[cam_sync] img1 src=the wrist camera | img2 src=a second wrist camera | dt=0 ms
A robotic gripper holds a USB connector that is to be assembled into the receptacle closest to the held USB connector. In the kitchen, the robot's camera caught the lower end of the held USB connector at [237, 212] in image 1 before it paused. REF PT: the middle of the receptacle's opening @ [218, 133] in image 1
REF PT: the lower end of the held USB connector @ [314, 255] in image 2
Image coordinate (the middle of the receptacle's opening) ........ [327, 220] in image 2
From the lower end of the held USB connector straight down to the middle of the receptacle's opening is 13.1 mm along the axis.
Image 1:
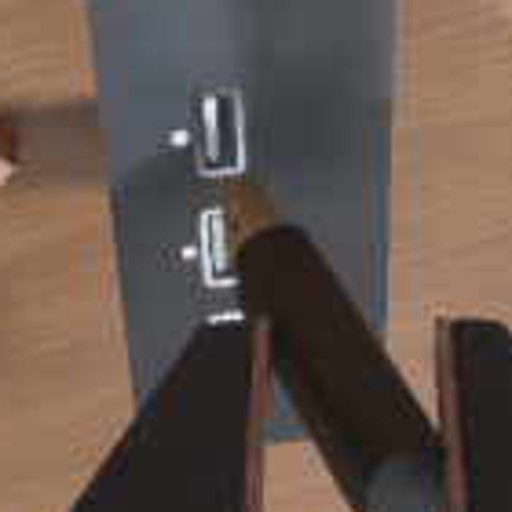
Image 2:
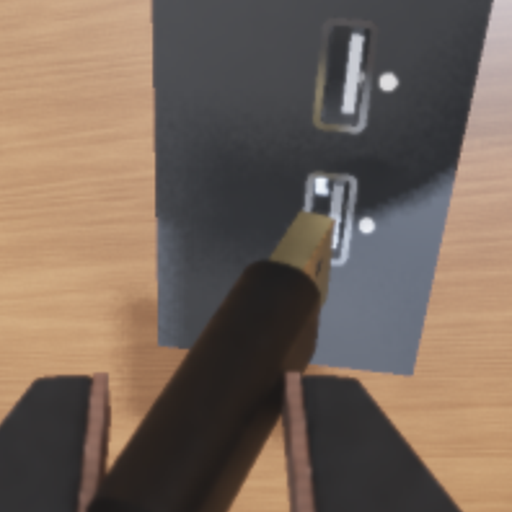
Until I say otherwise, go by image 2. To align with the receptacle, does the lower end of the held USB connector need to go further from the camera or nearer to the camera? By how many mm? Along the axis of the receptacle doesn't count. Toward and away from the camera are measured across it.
3.2 mm further
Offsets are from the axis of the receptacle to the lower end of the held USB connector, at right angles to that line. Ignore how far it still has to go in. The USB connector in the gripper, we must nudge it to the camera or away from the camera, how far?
Away from the camera, 3.2 mm.
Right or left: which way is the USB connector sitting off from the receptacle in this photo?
left
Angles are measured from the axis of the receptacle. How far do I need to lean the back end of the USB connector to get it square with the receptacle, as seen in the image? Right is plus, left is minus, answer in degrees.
14°
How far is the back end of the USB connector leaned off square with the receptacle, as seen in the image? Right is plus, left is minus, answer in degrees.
-14°
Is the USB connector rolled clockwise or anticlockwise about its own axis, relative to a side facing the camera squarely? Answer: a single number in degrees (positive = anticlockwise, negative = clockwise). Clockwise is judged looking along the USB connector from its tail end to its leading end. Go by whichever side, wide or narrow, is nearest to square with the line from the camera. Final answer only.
21
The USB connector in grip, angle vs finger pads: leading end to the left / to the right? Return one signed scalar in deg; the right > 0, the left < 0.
24
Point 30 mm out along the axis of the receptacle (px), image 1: [245, 282]
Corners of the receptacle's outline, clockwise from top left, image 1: [198, 96], [234, 93], [238, 167], [203, 171]
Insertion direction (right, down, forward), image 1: [-0.16, -0.58, 0.80]
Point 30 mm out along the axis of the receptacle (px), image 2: [305, 366]
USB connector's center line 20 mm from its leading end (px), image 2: [254, 353]
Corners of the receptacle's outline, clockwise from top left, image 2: [314, 177], [350, 181], [340, 260], [305, 256]
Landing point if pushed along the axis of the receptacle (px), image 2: [323, 198]
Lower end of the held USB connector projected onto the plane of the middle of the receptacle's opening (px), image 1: [226, 151]
